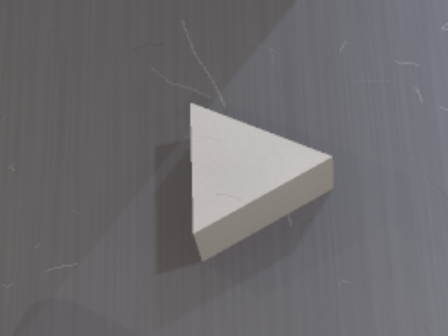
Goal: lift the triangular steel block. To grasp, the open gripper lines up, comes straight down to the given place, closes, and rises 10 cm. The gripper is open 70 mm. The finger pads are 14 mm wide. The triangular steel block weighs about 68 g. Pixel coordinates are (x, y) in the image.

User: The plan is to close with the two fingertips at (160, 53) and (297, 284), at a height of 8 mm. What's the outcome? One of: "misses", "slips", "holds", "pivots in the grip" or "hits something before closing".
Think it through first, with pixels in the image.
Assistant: Way in: clear.
The fingers overlap it by 9 mm from their tips.
Width at the pads: 29 mm
Once gripped, the pads press on it head-on.
Weight: about 68 g
Center of mass: (242, 179), 4 mm horizontally from the middle of where it's gripped
The pads can hold that.
Answer: holds
